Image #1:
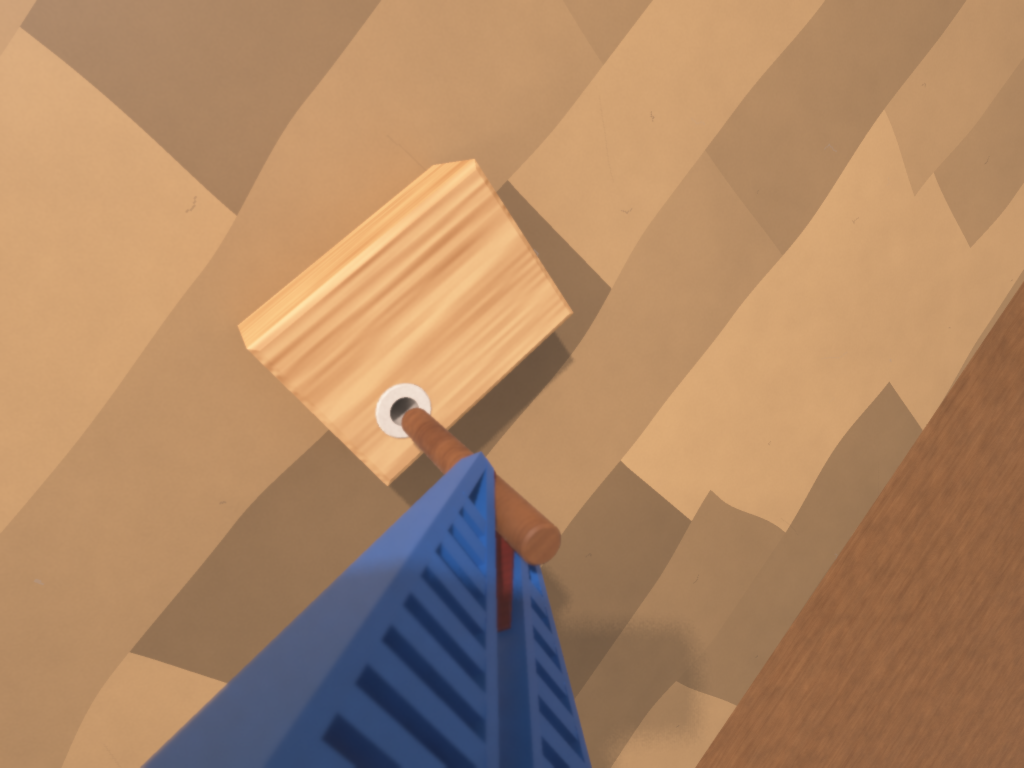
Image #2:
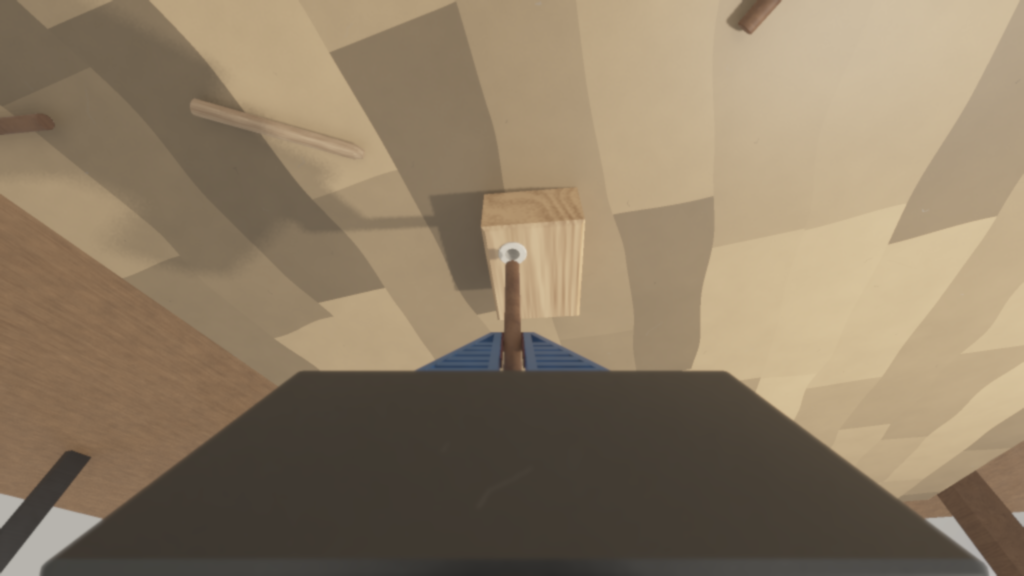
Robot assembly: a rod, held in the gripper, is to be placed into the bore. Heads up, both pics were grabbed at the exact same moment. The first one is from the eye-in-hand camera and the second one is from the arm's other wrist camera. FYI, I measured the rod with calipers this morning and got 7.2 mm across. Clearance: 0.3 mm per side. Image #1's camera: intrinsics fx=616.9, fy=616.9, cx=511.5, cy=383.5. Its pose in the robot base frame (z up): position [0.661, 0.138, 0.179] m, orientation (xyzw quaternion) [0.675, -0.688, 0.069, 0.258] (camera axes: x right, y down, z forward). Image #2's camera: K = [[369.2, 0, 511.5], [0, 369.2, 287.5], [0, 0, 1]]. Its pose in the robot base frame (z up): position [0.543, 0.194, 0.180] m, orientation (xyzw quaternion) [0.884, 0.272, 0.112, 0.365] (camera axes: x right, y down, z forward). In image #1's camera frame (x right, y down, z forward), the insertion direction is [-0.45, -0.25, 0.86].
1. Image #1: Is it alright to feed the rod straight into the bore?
Yes. It's lined up and straight, so push it straight in.
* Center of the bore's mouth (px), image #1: [404, 411]
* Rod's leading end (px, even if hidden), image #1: [414, 421]
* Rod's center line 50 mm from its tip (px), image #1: [504, 508]
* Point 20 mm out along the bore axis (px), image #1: [431, 437]
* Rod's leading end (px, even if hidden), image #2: [512, 264]
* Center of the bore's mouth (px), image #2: [512, 254]
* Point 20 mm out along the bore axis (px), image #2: [512, 281]
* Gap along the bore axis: 8 mm
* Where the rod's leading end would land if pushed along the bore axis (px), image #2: [512, 254]
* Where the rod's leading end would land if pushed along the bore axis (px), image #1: [405, 411]
